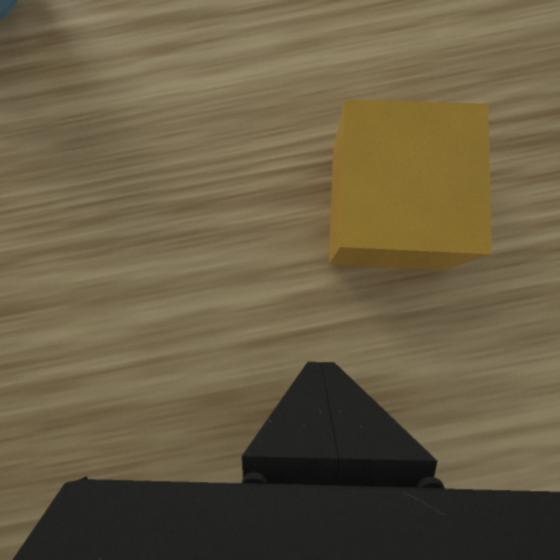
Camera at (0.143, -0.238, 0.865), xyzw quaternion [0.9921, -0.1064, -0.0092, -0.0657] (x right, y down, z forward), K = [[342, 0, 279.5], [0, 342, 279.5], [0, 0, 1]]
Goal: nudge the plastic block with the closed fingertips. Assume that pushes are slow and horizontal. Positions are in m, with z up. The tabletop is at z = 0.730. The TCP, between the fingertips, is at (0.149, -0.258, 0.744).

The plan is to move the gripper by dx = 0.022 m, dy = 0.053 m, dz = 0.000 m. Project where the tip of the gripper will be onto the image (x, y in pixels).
(345, 216)

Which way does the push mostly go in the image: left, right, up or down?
up

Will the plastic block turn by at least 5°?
Yes

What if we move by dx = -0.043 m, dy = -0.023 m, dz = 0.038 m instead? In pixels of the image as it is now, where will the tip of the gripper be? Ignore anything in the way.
(169, 548)

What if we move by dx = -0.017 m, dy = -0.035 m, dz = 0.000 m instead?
(292, 495)

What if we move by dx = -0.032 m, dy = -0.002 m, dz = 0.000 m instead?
(230, 401)

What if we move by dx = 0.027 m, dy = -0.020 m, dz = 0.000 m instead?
(412, 421)

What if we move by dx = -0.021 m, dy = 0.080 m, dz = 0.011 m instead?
(211, 159)

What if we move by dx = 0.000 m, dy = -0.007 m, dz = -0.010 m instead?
(321, 390)
